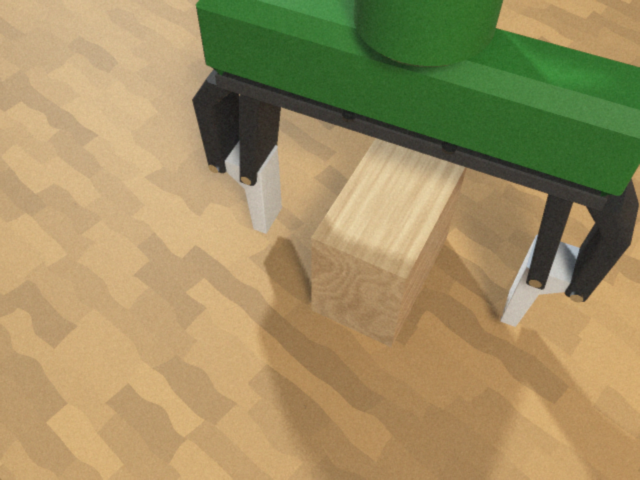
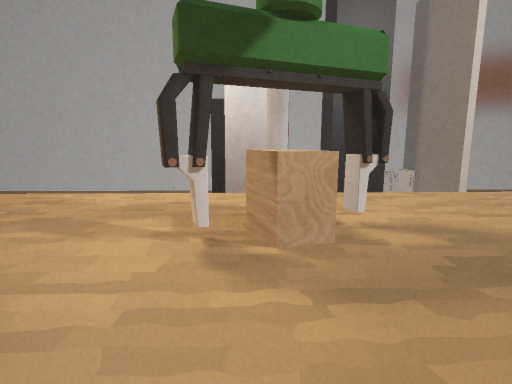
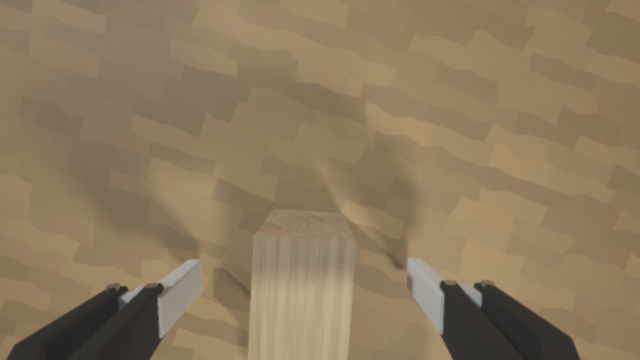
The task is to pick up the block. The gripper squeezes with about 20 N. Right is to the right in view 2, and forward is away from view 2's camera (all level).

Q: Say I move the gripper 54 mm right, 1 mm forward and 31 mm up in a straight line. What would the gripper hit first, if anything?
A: The block
